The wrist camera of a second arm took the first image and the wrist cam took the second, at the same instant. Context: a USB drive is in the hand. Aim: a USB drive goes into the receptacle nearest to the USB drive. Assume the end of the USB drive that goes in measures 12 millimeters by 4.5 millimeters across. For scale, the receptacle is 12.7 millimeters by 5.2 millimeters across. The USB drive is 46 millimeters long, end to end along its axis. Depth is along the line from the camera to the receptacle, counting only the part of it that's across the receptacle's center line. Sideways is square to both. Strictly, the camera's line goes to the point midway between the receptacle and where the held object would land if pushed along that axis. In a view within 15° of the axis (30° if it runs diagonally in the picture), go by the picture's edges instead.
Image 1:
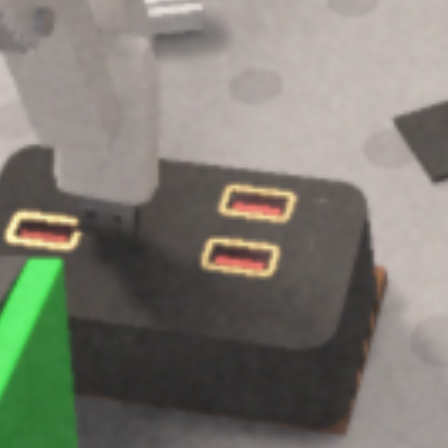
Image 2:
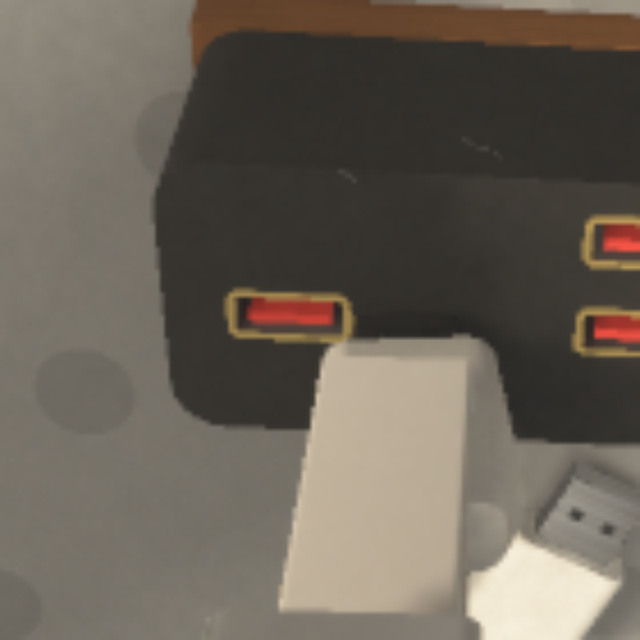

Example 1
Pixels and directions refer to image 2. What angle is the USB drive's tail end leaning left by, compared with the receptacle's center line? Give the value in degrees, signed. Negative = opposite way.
-4

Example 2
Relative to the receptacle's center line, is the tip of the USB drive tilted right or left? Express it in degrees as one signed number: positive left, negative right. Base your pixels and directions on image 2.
+4

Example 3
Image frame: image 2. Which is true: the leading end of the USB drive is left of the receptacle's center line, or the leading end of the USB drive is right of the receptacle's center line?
right

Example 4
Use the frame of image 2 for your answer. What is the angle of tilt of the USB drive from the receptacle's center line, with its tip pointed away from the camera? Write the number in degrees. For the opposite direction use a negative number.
+15
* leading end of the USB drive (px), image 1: (107, 230)
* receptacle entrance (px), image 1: (44, 230)
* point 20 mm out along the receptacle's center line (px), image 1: (21, 170)
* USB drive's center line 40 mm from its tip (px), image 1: (107, 68)
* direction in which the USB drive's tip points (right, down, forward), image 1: [-0.11, 0.86, 0.50]
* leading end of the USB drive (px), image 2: (404, 330)
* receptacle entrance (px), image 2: (289, 316)
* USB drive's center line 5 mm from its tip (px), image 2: (406, 348)
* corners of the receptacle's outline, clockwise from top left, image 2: (233, 296), (342, 301), (343, 336), (236, 331)
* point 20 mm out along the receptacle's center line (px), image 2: (266, 430)
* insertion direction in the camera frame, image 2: [0.02, -0.62, 0.78]
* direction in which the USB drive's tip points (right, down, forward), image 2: [-0.10, -0.42, 0.90]
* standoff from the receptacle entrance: 2 mm
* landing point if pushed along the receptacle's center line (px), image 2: (405, 318)
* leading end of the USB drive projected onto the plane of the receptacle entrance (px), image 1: (110, 236)

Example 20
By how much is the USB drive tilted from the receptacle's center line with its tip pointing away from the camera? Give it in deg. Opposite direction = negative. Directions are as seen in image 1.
-8

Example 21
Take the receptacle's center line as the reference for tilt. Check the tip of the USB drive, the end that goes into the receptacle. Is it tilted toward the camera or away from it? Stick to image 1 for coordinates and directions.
Toward the camera
